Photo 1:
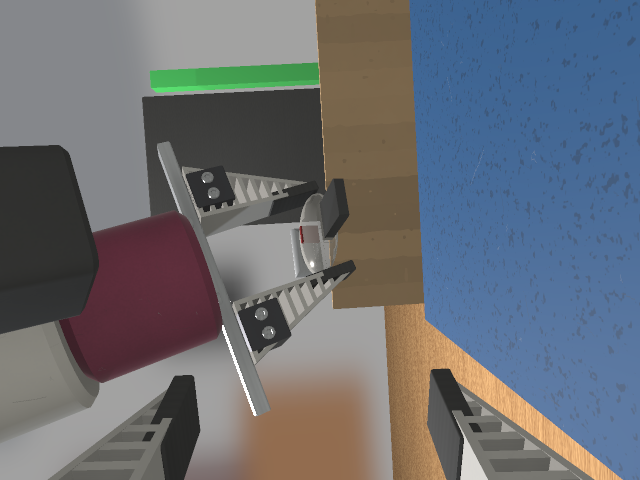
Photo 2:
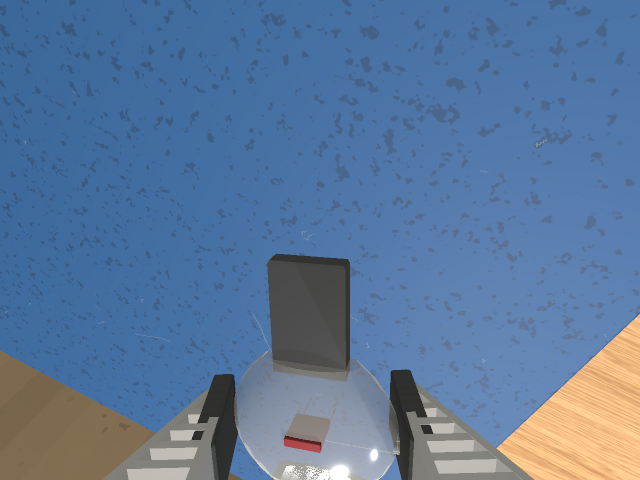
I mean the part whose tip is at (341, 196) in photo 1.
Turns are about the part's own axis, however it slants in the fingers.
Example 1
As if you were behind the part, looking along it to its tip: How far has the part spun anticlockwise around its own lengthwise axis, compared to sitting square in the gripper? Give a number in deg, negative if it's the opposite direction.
+17
